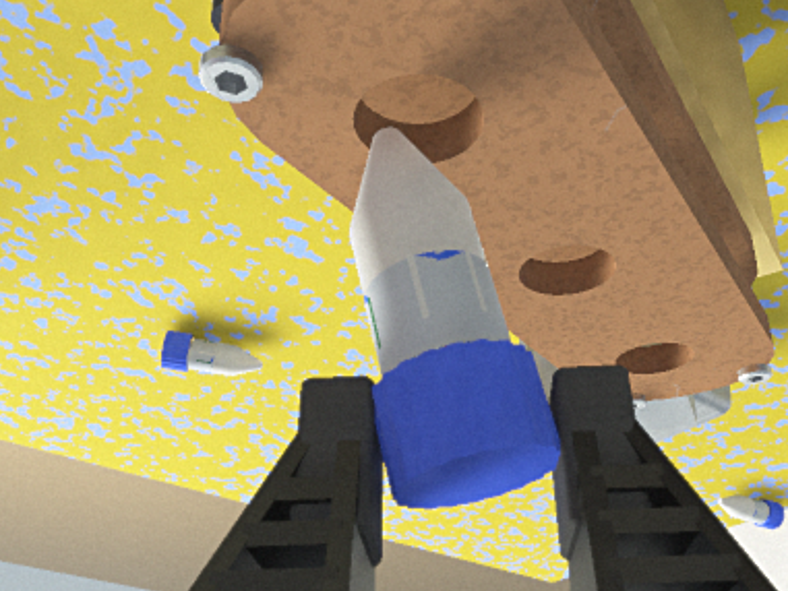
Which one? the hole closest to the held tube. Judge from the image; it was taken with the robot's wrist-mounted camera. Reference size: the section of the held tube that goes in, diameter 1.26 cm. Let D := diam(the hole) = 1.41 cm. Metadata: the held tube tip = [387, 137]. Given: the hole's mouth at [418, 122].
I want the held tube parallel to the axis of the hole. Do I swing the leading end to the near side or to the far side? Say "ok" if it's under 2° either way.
ok

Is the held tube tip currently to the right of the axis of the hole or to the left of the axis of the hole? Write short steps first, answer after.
Leading end at [387, 137], hole at [418, 122]
Gap along the axis ≈ 1.7 mm
Pushed straight in, it lands at [387, 125]
Its miss has a component of 31.6 px left
Scale that way ≈ 9.25 px/mm
Offset = 31.6 / 9.25 = 3.4 mm
Answer: Left

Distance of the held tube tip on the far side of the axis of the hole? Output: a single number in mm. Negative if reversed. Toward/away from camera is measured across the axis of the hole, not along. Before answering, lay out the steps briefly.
Leading end at [387, 137], hole at [418, 122]
Gap along the axis ≈ 1.7 mm
Pushed straight in, it lands at [387, 125]
Its miss has a component of 2.6 px to the far side
Scale that way ≈ 6.36 px/mm
Offset = 2.6 / 6.36 = 0.4 mm
Answer: 0.4

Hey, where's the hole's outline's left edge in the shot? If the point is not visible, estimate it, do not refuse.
[353, 122]

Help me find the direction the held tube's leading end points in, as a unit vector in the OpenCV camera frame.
[-0.23, -0.90, 0.38]

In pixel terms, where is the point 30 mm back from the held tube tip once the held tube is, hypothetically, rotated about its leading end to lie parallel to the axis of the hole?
[388, 397]
